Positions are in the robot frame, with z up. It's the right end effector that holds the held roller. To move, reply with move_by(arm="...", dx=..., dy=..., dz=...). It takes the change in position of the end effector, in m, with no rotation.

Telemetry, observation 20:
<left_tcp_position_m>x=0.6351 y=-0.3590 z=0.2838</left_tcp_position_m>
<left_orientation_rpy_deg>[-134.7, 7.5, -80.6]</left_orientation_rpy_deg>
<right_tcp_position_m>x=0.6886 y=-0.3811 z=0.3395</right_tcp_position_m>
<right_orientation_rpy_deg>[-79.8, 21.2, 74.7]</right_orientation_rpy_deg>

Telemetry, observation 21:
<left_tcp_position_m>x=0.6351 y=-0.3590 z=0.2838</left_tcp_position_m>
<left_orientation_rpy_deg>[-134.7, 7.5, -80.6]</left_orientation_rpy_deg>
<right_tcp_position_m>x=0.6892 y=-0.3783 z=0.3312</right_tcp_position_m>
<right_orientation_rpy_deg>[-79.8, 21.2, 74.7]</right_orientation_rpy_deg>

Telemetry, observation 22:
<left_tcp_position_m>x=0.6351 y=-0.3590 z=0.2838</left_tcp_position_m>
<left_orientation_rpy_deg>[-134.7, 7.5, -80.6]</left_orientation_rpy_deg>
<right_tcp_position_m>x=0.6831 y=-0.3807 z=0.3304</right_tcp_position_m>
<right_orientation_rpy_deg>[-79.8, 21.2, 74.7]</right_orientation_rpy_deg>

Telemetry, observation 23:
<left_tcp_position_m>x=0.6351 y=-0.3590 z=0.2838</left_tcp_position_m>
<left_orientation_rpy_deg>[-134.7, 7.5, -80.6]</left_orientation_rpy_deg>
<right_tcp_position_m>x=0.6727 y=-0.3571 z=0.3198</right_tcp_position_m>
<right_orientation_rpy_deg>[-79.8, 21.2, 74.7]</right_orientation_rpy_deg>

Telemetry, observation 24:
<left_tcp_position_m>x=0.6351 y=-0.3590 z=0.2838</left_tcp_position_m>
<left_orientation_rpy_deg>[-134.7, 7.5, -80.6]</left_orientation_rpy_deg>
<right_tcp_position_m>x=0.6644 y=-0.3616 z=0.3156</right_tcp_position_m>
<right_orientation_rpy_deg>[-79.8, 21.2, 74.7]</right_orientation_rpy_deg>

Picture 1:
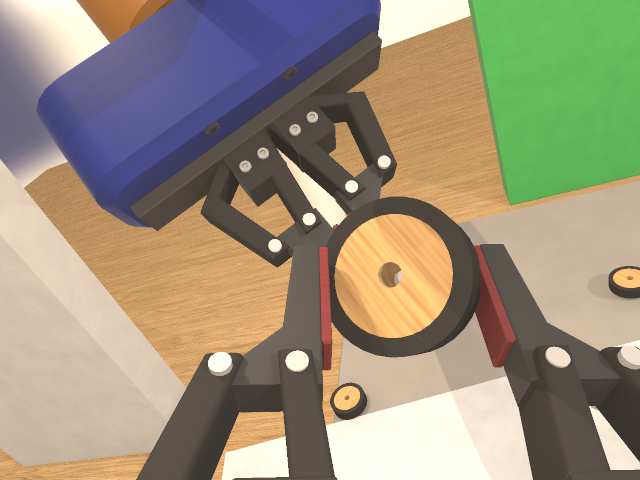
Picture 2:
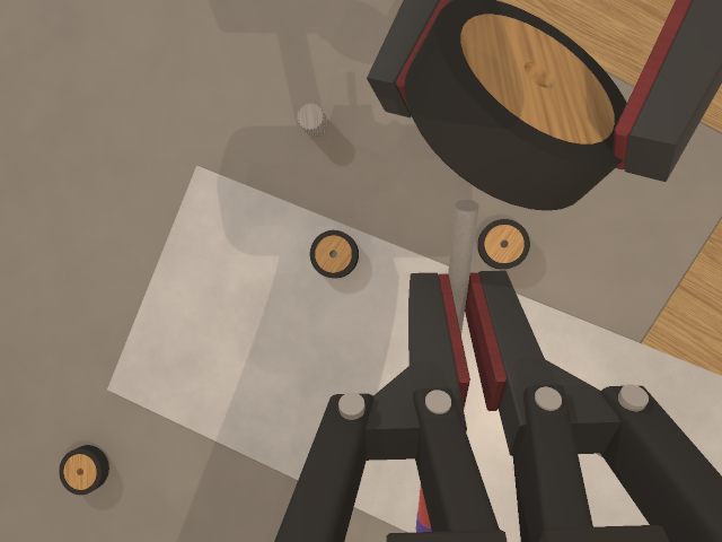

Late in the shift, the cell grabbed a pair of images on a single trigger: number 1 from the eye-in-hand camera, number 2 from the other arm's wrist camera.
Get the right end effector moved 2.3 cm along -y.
move_by(arm="right", dx=0.0000, dy=-0.0230, dz=0.0000)
